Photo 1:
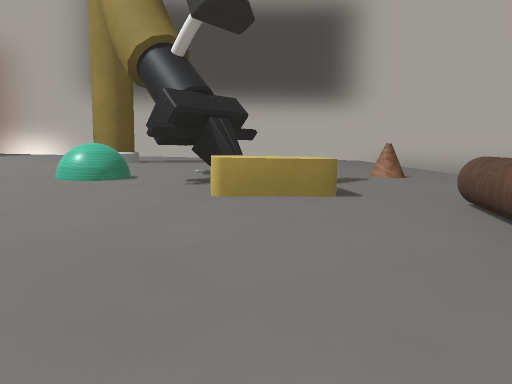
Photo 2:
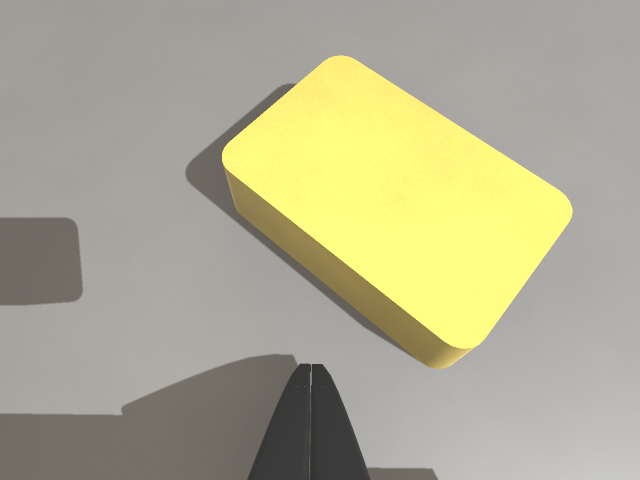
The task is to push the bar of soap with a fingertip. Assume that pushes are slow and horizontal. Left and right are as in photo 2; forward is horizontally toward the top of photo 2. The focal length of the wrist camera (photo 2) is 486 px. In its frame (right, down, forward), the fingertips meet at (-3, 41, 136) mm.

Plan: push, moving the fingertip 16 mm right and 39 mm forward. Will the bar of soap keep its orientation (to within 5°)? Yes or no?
Yes

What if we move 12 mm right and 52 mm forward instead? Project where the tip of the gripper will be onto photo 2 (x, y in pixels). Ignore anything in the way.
(349, 221)

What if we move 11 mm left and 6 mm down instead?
(274, 390)
